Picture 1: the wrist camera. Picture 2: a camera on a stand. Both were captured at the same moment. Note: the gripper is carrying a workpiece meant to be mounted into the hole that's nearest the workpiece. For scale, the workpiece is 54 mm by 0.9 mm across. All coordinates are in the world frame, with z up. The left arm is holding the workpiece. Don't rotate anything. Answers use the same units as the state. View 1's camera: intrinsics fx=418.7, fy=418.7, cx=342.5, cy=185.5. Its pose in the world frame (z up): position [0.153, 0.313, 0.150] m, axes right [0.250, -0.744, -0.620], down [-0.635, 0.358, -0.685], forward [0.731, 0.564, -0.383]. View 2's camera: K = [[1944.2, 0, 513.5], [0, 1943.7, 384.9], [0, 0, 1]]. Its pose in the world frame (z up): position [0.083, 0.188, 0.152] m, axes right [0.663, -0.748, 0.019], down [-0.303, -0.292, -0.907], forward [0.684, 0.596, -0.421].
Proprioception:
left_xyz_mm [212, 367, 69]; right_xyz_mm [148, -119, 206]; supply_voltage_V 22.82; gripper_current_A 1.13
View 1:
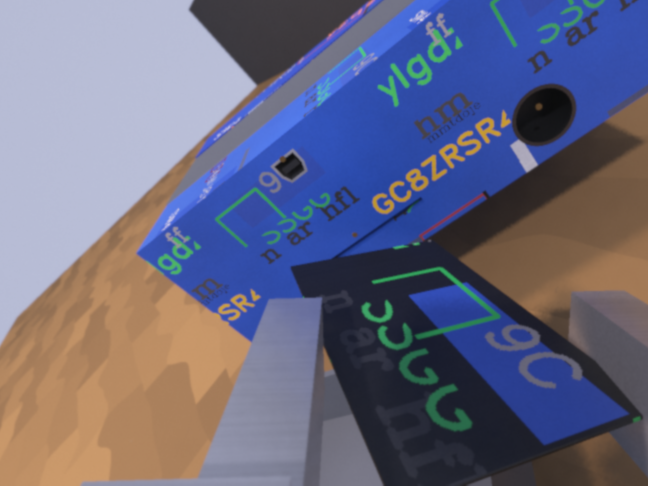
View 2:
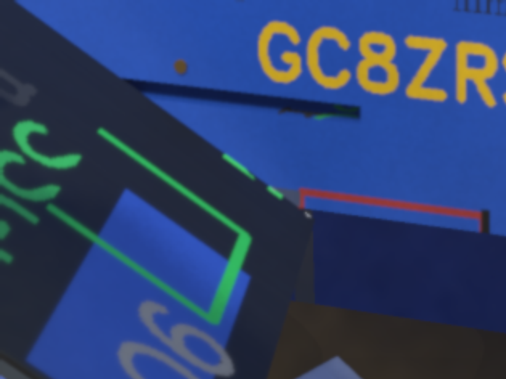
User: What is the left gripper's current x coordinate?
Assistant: 212

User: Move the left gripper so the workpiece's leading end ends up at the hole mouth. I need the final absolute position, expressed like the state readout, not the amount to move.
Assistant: [219, 371, 69]

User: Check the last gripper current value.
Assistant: 1.13 A

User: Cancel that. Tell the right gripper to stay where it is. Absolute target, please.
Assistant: [148, -119, 206]
